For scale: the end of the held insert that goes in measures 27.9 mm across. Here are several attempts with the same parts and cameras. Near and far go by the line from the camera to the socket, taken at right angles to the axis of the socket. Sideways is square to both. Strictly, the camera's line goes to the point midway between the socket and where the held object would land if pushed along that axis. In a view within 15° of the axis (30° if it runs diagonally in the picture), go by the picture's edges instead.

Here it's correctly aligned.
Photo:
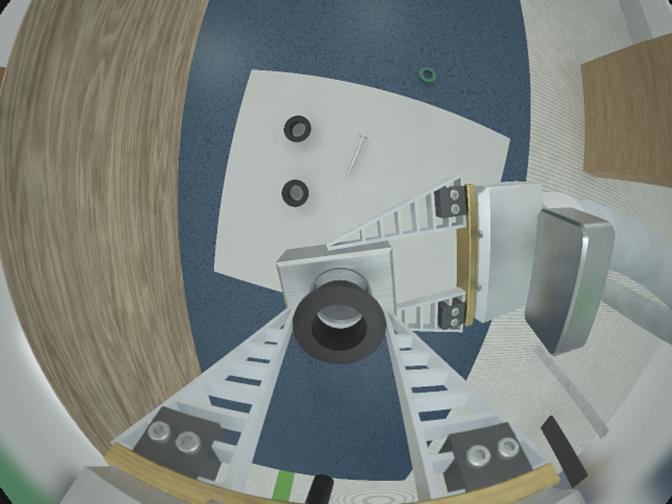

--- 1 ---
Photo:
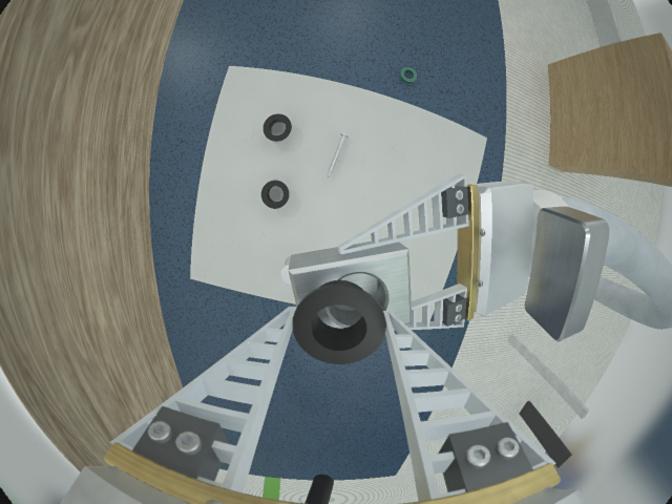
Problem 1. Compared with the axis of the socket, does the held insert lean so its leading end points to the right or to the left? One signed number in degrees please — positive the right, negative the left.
8
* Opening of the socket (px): (357, 302)
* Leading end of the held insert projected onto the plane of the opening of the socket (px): (338, 303)
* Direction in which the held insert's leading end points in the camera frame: [0.02, -0.27, 0.96]

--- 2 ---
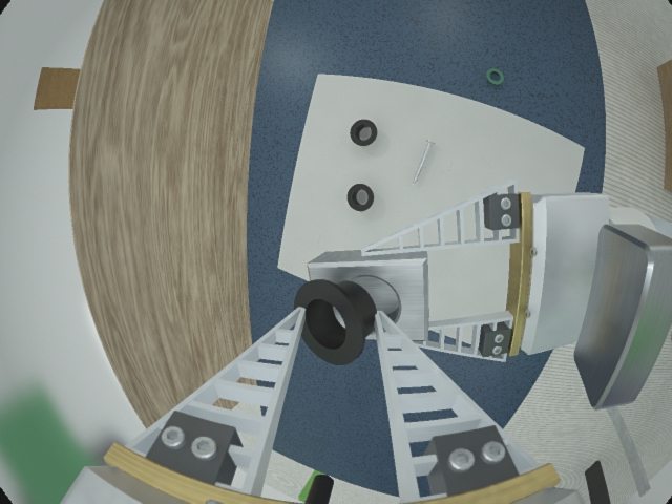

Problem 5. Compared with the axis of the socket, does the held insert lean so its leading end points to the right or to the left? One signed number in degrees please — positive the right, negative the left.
19
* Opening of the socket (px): (368, 306)
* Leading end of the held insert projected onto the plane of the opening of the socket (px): (355, 304)
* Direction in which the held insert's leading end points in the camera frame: [0.64, -0.17, 0.75]

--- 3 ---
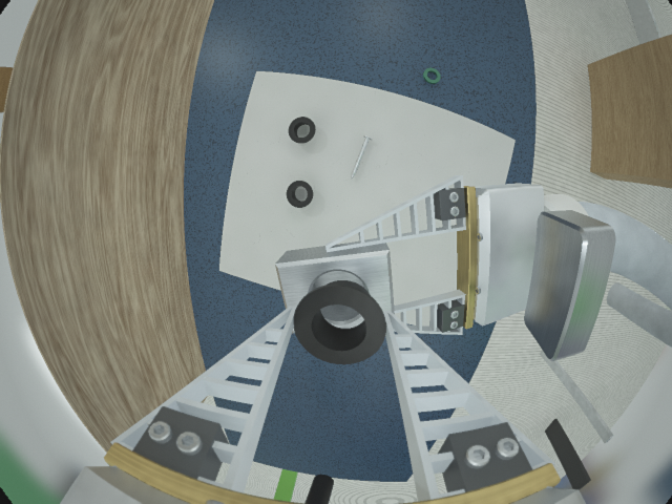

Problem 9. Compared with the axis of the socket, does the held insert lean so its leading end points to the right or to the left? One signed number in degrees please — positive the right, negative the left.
4
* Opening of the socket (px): (338, 298)
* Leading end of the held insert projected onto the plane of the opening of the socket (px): (344, 296)
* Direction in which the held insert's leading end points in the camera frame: [0.13, -0.27, 0.95]
